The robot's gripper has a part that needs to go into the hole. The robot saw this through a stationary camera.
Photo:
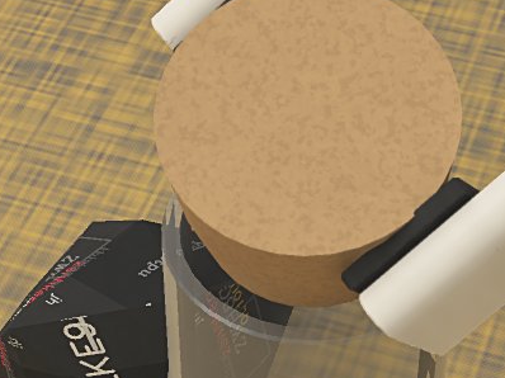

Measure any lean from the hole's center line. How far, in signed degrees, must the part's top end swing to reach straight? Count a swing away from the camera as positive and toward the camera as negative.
+21°
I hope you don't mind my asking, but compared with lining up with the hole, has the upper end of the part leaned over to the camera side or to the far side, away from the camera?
Camera side
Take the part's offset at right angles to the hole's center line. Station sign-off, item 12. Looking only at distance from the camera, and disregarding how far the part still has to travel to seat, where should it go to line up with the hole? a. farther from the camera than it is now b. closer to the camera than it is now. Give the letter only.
a
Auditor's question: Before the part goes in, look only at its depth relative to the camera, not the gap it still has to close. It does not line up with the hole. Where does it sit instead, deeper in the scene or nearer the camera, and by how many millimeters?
Nearer the camera, 1.1 mm
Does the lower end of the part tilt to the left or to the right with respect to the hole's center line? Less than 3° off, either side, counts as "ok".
ok
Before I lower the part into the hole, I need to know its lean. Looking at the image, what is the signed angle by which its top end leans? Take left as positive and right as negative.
2°
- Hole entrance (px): (309, 228)
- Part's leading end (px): (312, 199)
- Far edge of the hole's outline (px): (312, 139)
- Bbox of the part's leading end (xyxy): [198, 97, 428, 307]
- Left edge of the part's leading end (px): (197, 198)
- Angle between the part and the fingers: 66°
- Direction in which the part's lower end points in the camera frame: [0.12, 0.42, 0.90]
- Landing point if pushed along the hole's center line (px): (311, 234)
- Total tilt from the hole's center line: 21°
